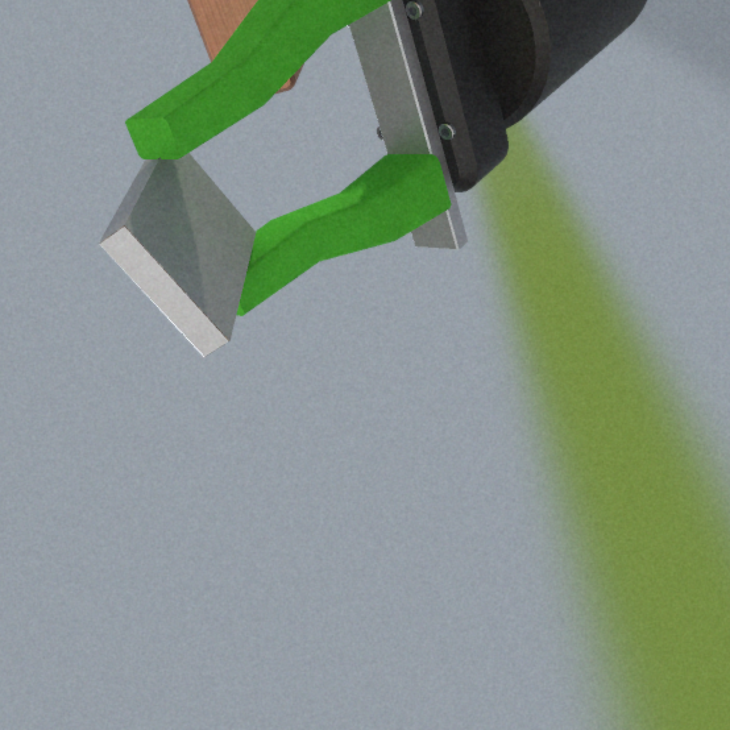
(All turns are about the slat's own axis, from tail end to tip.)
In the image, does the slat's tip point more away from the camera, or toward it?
Toward

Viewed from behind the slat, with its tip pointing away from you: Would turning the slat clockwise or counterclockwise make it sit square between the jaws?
Counterclockwise

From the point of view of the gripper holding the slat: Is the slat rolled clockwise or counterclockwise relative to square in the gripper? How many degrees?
Clockwise, 19°

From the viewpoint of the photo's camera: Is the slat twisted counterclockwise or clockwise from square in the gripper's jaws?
Counterclockwise
